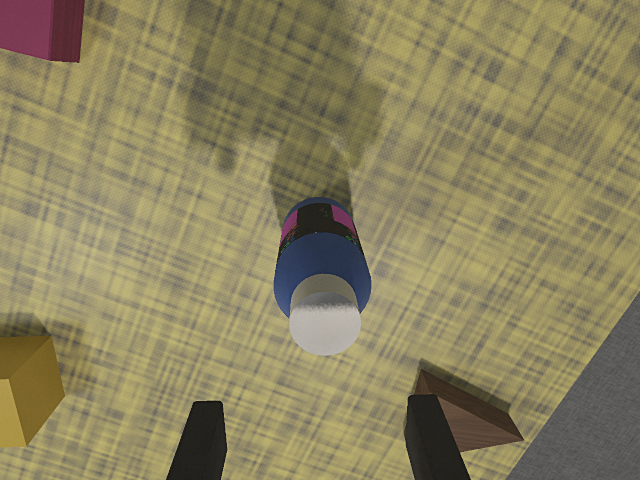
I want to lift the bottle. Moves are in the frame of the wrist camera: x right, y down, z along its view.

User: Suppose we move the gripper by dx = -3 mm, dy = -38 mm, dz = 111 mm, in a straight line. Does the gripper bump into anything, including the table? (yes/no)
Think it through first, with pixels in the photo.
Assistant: Path of the gripper's tip: (316, 421) to (312, 278)
Height above the table: 152 mm to 35 mm
After 85 mm, the body of the gripper hits the bottle at (299, 345).
Answer: yes
